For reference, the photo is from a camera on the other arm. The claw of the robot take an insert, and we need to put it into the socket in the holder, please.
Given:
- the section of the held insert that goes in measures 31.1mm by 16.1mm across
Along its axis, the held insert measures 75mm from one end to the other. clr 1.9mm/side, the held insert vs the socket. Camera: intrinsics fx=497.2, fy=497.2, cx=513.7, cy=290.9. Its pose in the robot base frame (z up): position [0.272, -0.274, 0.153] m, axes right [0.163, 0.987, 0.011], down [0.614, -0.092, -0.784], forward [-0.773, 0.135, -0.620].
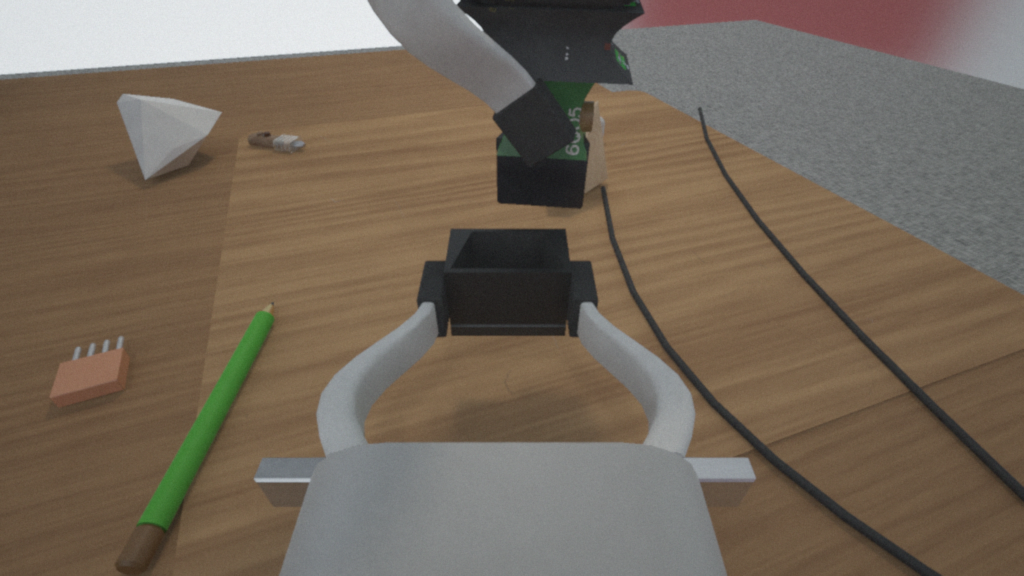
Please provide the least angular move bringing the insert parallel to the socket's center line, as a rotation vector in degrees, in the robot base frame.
[1, 1, 0]
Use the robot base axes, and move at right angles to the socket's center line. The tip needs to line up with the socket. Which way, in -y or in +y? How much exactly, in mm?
17.1 mm -y
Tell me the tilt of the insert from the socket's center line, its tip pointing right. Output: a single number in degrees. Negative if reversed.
-0.6
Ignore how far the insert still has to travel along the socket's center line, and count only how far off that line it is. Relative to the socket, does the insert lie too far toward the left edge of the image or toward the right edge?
It lies too far toward the right edge.
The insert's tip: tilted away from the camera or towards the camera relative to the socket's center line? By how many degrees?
1.3° towards
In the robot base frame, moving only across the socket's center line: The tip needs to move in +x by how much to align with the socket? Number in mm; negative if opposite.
29.9
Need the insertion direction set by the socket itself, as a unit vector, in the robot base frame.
[-0.07, 0.02, -1.00]
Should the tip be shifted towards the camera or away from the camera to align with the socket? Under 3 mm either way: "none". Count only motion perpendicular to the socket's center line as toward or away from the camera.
towards
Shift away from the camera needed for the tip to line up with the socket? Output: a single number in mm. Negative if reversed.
-32.7
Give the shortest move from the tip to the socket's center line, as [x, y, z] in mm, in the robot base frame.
[29.9, -17.1, -2.5]
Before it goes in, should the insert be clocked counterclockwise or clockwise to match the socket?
counterclockwise
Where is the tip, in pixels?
[540, 195]
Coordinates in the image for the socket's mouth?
[507, 249]
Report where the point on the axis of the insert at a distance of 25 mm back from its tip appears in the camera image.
[544, 131]
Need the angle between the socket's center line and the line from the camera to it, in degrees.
52.3
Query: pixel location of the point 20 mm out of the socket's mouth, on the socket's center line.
[507, 196]
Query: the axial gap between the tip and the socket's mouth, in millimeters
0.4
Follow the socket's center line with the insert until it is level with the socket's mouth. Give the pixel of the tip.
[540, 196]
